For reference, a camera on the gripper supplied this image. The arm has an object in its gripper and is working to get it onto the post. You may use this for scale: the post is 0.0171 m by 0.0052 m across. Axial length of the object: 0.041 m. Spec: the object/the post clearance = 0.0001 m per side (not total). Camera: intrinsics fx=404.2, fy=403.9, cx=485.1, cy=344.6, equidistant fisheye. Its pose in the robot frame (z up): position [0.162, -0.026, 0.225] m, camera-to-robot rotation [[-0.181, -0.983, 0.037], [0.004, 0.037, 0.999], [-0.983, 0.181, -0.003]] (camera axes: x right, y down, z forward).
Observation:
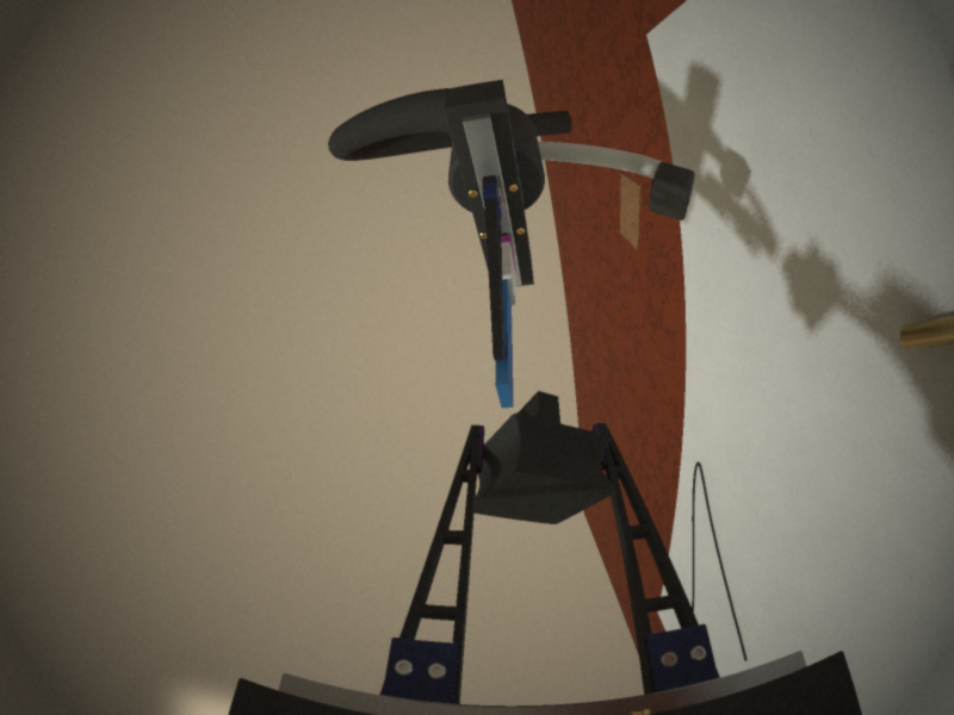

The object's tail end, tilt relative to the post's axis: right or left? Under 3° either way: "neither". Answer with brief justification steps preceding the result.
Leading end at (535, 406)
30 mm back along its center line: (538, 475)
If it were straight, that would be at (538, 475)
The difference has a component of 0.0 px right
At about 2.78 px/mm, that's 0.0 / 2.78 = 0.0 mm
Its tail end leans asin(0.0 / 30) = 0° that way
Answer: neither

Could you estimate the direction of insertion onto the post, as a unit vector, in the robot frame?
[0.75, 0.65, -0.17]

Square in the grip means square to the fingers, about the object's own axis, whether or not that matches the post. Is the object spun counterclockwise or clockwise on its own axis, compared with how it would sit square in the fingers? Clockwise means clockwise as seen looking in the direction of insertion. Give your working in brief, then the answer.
Across its leading end, its midline runs from (524, 404) to (545, 409)
Square in the fingers, that would run from (523, 407) to (546, 406)
So it's rolled about 26° clockwise
Answer: Clockwise

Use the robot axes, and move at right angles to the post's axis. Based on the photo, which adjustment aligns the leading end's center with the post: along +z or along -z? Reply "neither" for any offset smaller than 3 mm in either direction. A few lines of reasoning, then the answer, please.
Move right ≈ -12.2 mm, along [-0.15, -0.08, -0.99]
Move farther from the camera ≈ 0.7 mm, along [-0.65, 0.76, 0.04]
z: -12.2 × -0.99 + 0.7 × 0.04 = 12.1 mm
Answer: +z

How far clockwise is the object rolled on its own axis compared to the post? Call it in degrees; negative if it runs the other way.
34

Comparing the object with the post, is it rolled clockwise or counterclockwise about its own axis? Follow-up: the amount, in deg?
Clockwise, 34°

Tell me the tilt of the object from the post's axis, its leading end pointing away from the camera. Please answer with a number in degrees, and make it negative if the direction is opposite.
0

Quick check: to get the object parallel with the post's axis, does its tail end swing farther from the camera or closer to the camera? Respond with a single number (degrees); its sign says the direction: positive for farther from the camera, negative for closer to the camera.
0

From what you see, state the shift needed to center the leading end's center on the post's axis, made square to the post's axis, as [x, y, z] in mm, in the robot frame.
[1.4, 1.5, 12.1]

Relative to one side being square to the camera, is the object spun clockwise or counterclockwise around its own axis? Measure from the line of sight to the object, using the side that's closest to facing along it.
Clockwise
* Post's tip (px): (504, 396)
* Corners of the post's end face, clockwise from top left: (495, 384), (508, 383), (513, 407), (501, 408)
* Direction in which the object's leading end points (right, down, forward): [0.03, -0.74, 0.67]

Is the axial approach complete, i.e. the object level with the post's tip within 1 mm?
No
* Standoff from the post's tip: 6.0 mm
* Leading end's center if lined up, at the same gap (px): (504, 408)
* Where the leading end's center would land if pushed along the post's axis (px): (534, 394)
